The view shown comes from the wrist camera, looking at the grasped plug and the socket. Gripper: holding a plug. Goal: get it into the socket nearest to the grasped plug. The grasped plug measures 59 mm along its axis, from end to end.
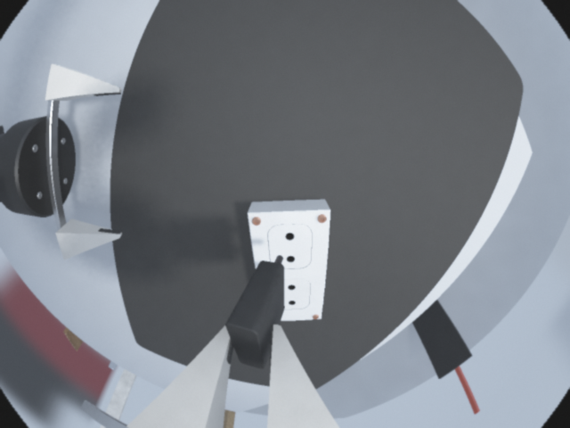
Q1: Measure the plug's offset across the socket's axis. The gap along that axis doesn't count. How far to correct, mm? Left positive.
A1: -6.5 mm
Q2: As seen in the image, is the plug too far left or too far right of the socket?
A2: Too far left
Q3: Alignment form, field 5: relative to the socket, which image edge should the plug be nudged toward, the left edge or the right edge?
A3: Right edge
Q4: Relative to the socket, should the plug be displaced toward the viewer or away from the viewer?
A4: Toward the viewer
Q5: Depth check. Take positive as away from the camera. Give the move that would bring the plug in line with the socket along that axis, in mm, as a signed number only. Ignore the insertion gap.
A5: -3.6
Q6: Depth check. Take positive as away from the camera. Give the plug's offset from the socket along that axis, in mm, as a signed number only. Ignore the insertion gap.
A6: +3.6
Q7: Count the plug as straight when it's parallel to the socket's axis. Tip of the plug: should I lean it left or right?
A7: Left.
